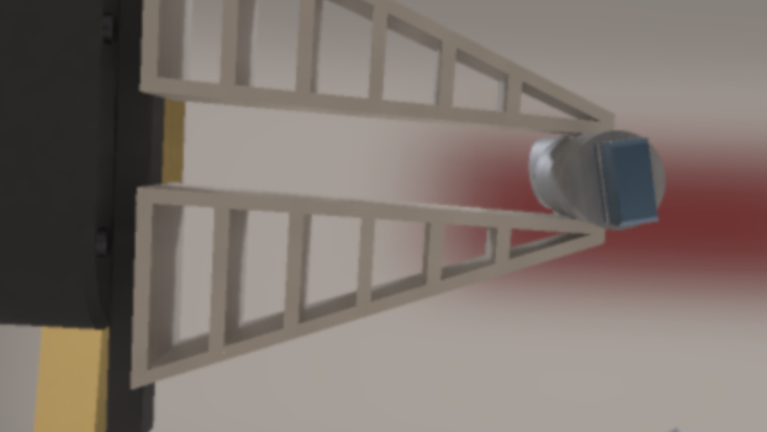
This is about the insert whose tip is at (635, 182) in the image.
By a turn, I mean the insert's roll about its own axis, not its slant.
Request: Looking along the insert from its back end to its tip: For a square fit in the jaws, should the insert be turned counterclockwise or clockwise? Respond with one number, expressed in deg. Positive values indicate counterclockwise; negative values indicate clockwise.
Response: 13
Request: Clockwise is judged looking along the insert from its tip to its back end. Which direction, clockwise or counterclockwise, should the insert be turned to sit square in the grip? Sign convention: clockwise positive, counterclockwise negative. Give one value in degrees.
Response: 13
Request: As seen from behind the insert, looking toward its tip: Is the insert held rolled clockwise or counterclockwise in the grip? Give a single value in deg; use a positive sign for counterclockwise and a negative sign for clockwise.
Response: -13
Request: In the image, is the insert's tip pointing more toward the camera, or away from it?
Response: toward
